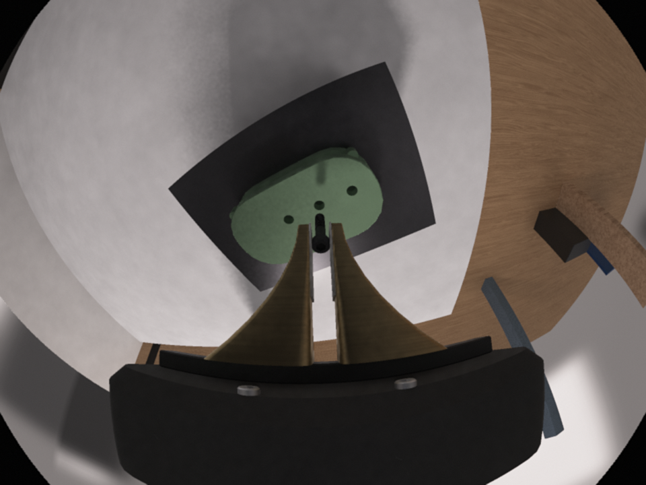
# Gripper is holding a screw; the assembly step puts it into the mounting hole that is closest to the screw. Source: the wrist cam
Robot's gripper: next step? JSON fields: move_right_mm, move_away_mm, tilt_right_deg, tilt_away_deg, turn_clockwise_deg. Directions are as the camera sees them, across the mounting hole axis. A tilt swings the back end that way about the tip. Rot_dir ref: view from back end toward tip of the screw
{"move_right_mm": 0.0, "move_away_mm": 0.0, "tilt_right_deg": 0, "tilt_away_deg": 0, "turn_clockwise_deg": 0}
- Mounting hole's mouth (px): (319,205)
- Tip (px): (319,217)
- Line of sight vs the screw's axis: 31 degrees
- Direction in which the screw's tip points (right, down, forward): [-0.03, -0.61, 0.79]
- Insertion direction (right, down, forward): [-0.03, -0.61, 0.79]
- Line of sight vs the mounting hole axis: 28 degrees
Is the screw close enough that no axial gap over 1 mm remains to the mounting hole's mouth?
No
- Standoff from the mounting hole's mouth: 10.1 mm
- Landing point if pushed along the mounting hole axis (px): (319,205)
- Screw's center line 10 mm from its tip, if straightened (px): (320,231)
